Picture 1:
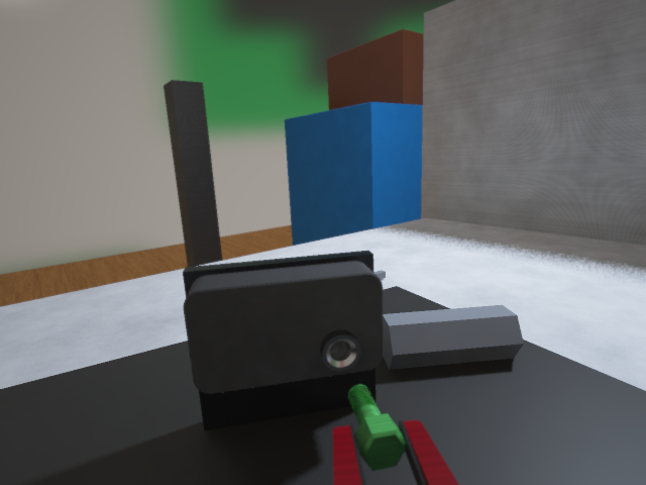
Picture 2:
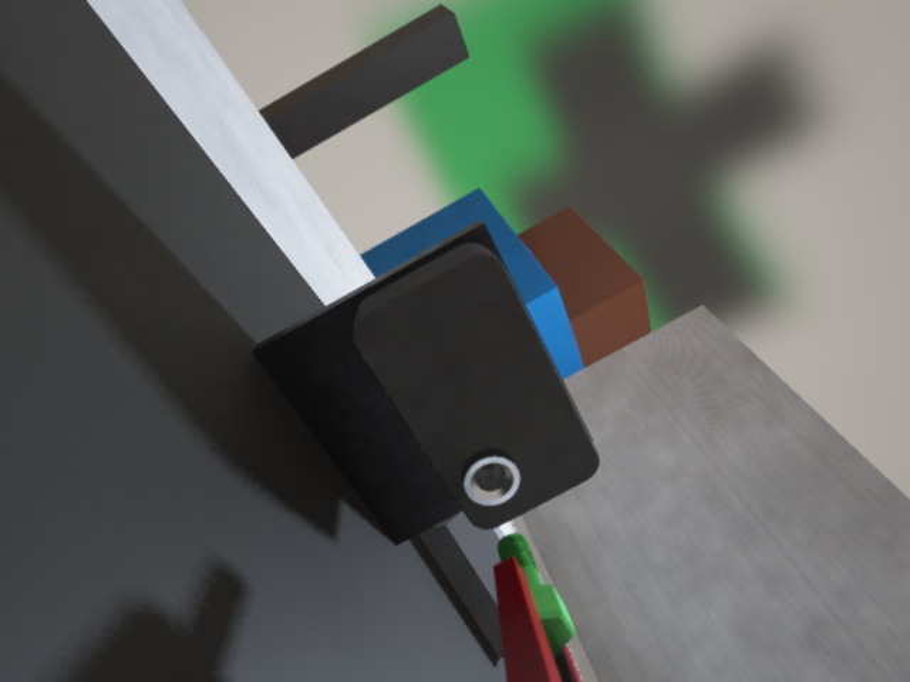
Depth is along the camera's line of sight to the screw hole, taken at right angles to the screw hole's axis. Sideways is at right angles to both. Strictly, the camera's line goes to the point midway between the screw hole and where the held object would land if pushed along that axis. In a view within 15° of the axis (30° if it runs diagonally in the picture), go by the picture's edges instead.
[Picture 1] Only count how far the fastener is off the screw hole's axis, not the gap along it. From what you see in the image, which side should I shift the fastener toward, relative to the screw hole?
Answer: The right
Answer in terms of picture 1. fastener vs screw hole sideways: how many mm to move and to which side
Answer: 0.7 mm, right
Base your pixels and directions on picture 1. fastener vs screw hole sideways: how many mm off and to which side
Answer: 0.7 mm, left
